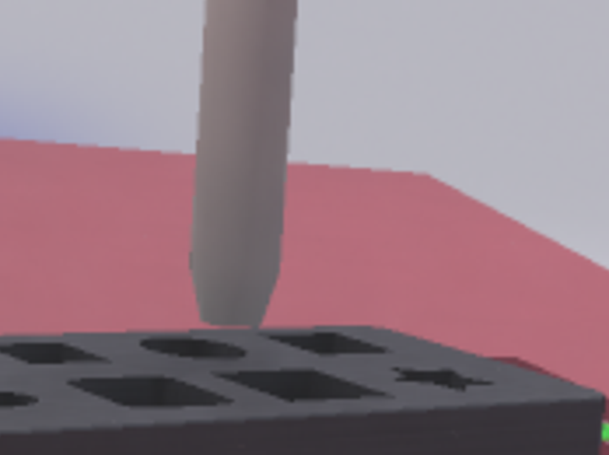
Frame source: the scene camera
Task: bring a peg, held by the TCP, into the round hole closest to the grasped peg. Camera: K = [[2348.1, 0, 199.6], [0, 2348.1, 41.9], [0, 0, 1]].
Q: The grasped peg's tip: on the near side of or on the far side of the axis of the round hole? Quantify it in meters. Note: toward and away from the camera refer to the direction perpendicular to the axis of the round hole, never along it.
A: Unclear from this view: somewhere between 0.0040 m to the near side and 0.0140 m to the far side. A closer look or another angle would help.
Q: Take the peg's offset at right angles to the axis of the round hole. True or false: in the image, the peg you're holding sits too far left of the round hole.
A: False
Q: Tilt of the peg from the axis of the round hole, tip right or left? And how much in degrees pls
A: right, 2 degrees
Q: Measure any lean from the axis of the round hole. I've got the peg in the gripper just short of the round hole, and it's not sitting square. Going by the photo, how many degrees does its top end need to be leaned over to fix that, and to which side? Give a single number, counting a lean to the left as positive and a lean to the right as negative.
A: -2°
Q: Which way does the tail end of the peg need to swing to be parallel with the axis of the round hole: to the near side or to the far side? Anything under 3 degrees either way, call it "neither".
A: neither
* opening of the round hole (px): (193, 348)
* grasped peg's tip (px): (231, 321)
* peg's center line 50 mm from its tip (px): (245, 95)
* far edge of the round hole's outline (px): (194, 338)
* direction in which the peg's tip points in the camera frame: [-0.06, 1.00, 0.07]
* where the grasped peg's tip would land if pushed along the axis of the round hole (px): (228, 347)
